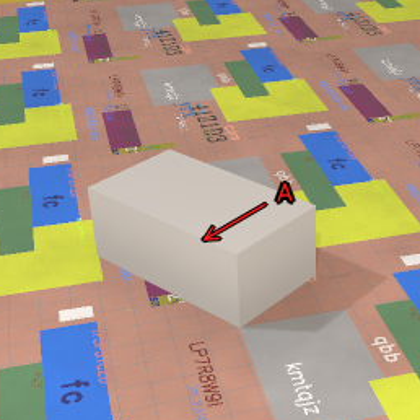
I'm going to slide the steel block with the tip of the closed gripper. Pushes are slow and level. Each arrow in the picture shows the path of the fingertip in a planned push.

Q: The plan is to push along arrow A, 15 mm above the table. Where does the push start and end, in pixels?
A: From (265, 204) to (204, 239)

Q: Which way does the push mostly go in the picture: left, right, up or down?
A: left

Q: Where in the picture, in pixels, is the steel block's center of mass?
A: (201, 231)

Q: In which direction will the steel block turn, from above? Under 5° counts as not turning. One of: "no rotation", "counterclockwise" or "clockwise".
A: no rotation
